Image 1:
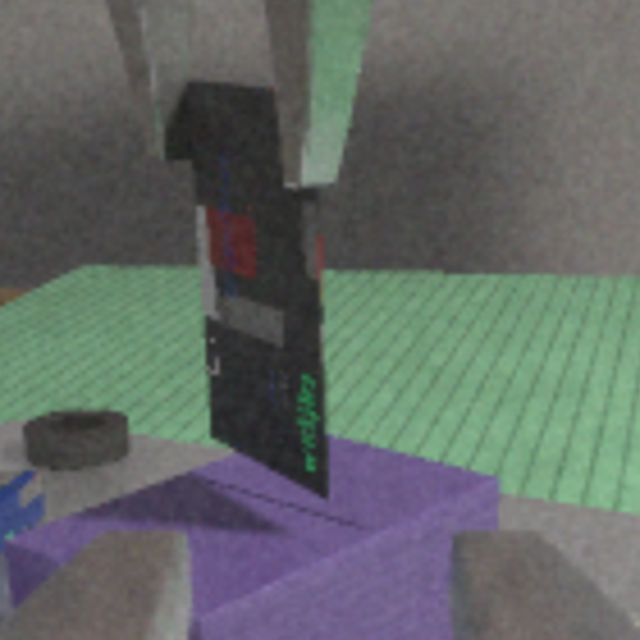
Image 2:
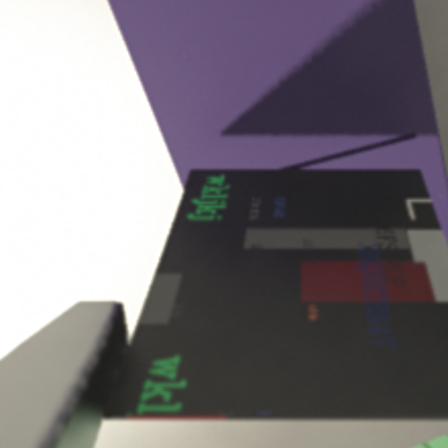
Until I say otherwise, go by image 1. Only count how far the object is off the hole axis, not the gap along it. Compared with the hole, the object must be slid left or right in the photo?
Right
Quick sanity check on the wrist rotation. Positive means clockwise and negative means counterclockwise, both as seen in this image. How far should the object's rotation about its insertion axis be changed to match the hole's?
-16°
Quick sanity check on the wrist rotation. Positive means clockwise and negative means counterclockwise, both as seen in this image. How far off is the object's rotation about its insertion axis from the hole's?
16°
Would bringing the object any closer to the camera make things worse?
Yes
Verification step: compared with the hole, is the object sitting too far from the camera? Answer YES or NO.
NO
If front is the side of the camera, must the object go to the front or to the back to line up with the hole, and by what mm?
To the back, 1.6 mm.
